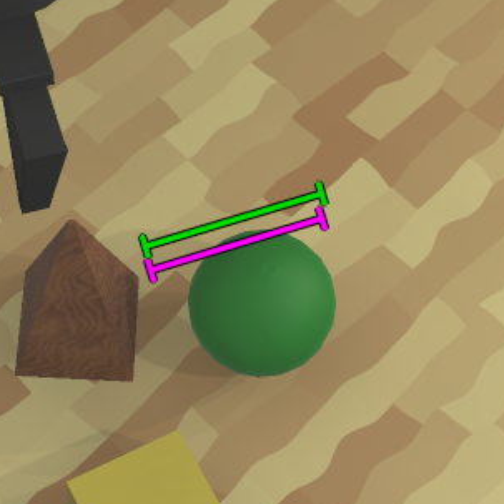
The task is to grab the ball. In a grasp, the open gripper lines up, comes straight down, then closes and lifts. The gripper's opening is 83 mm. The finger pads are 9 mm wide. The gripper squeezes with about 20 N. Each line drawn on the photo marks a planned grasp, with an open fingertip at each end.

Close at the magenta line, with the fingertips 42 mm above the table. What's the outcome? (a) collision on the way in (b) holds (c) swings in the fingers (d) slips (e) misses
d
